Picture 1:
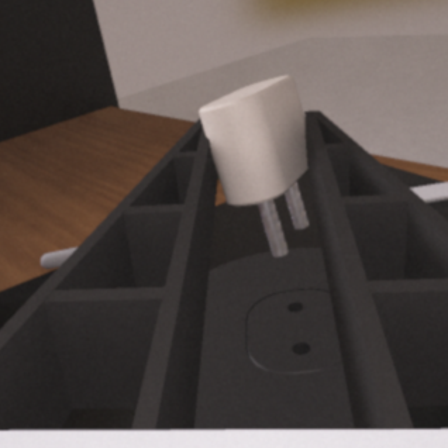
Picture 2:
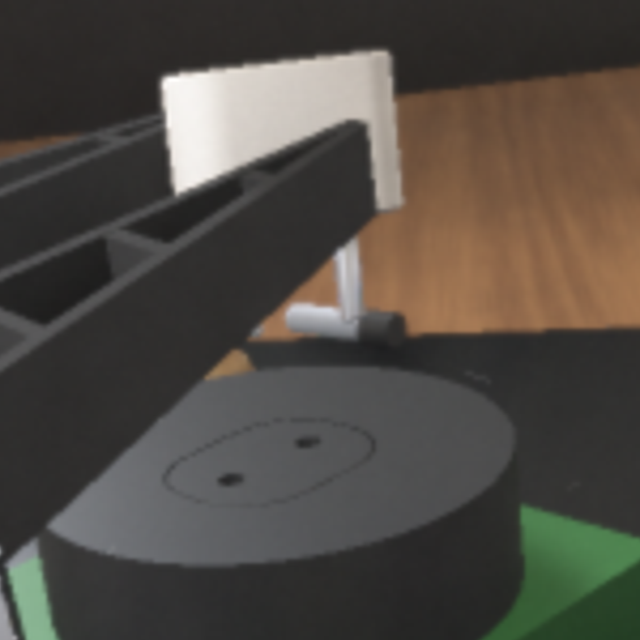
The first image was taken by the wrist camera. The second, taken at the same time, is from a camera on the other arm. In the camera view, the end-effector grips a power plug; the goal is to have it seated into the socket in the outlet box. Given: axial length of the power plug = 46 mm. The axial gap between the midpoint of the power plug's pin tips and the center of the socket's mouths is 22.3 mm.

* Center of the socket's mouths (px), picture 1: (298, 326)
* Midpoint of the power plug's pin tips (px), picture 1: (292, 240)
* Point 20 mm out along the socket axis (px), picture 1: (287, 265)
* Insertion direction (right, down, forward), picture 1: [0.19, 0.94, 0.28]
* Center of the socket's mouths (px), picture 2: (270, 460)
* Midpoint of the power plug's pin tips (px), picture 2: (302, 328)
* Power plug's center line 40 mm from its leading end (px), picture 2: (279, 97)
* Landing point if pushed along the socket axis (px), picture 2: (316, 444)
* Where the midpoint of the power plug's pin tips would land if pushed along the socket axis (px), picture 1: (303, 306)
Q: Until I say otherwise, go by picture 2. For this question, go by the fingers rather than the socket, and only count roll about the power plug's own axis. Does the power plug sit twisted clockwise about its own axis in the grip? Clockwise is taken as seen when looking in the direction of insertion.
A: Yes
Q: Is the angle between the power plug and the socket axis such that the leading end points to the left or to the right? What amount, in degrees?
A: Left, 1.2°
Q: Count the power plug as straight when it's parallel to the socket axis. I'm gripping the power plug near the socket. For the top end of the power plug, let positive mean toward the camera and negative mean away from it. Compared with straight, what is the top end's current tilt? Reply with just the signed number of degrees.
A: -10.3
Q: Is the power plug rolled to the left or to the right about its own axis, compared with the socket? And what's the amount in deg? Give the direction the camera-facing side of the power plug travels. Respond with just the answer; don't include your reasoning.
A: Left, 22.2°
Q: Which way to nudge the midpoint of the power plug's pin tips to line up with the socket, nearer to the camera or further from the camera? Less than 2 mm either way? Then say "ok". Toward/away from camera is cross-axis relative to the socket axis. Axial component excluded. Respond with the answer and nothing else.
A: Nearer
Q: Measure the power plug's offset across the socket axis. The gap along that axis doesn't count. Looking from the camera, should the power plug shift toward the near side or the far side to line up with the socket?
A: Near side
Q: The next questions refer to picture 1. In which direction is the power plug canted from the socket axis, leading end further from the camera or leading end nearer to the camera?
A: Nearer
